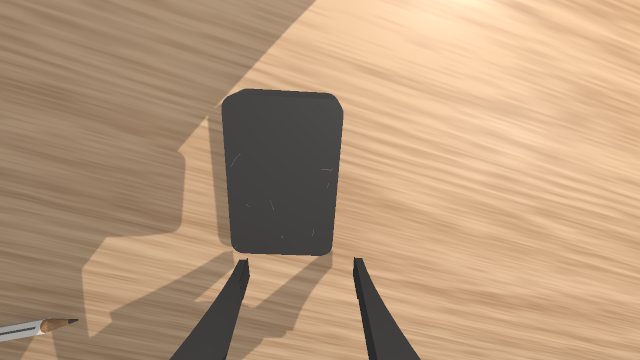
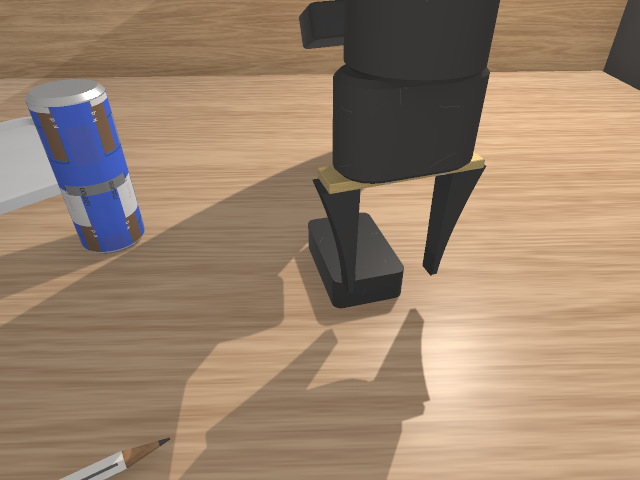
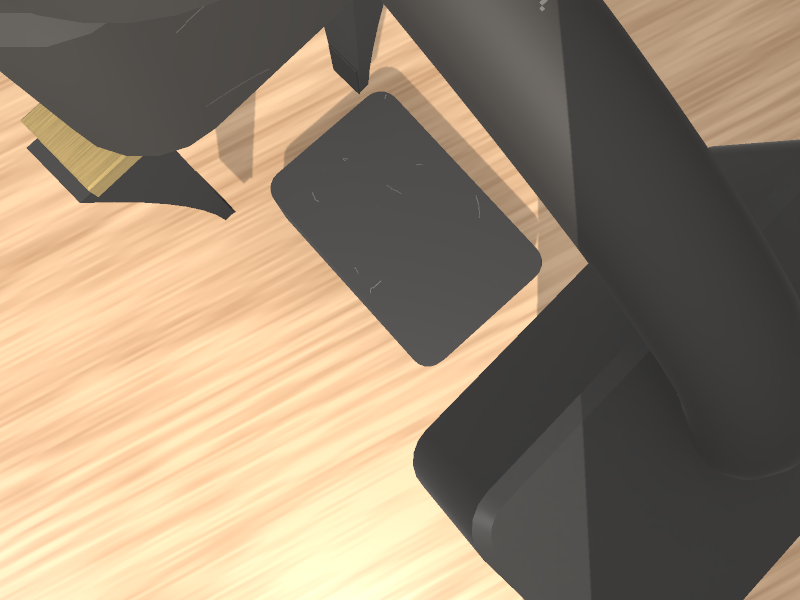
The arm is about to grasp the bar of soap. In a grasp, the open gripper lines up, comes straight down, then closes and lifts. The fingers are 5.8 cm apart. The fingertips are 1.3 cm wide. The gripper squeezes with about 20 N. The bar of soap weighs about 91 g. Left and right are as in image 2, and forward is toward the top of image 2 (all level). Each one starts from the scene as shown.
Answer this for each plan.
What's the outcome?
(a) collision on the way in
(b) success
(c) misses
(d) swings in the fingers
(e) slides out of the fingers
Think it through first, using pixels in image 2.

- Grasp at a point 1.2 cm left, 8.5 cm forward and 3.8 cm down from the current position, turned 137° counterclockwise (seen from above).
Open fingertips: (331, 242) and (391, 258)
Their height above the table: -1.2 cm
Way in: a finger hits the table at (390, 251).
Answer: a

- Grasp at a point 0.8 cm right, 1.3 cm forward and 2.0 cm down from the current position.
Open fingertips: (359, 297) and (429, 280)
Their height above the table: 0.6 cm
Way in: a finger hits the bar of soap at (361, 280).
Answer: a
